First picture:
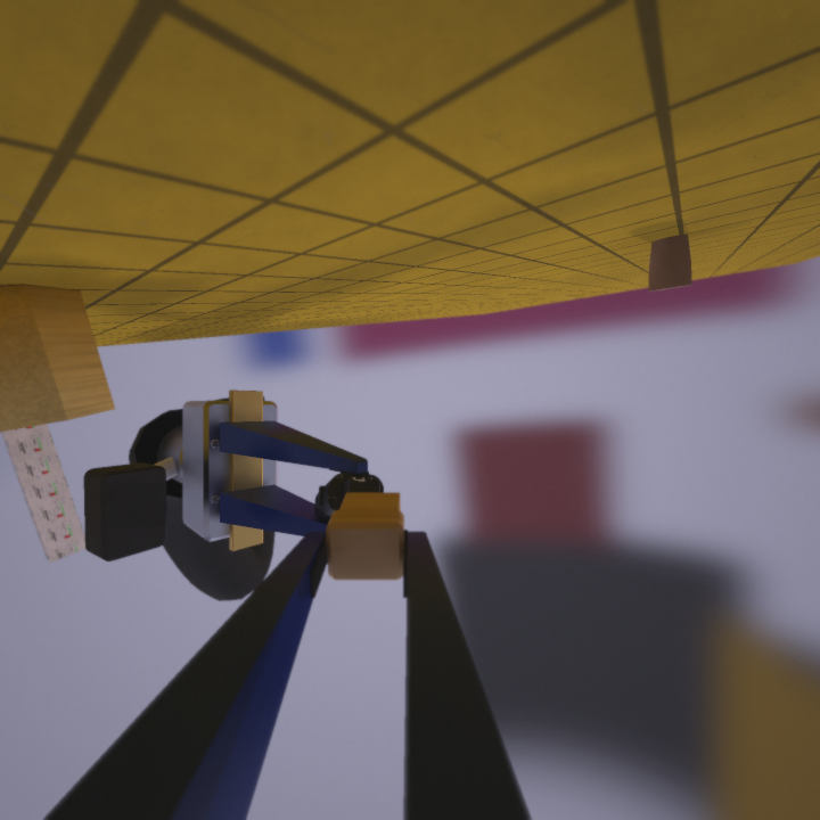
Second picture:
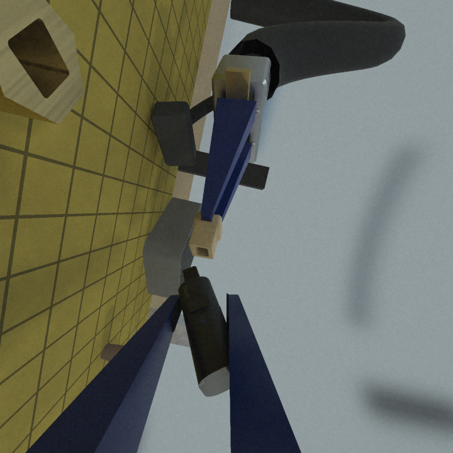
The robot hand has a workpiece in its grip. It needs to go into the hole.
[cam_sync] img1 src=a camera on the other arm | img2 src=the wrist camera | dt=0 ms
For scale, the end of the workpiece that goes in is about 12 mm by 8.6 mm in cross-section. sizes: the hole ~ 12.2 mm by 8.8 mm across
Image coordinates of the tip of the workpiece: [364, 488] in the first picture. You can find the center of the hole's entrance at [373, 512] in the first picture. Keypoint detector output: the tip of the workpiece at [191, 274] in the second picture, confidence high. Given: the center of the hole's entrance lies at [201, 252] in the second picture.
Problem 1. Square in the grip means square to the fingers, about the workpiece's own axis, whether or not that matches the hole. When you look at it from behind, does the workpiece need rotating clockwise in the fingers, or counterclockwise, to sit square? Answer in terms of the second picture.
clockwise

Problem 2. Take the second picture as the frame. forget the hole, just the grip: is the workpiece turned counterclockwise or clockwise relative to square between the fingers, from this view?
counterclockwise

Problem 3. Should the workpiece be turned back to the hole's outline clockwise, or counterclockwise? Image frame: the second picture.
clockwise

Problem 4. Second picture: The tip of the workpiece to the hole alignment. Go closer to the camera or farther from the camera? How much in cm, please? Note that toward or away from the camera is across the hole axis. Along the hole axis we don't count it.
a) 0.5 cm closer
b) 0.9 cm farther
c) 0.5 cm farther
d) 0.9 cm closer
c

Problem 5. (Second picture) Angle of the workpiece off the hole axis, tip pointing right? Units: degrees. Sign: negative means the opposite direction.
-24

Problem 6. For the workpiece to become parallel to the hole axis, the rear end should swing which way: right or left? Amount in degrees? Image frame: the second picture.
24° left

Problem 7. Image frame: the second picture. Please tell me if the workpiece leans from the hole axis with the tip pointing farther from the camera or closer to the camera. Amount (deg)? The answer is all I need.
30° farther
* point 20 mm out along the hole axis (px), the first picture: [378, 487]
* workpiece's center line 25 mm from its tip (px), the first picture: [350, 497]
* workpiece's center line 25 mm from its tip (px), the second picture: [202, 311]
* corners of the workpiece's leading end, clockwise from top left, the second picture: [181, 270], [195, 265], [200, 277], [186, 283]
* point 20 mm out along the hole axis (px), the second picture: [192, 282]
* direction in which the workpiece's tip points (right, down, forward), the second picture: [-0.35, -0.54, 0.76]
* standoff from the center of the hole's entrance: 1.7 cm
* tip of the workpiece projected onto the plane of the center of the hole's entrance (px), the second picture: [198, 248]
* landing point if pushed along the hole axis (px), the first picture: [358, 509]
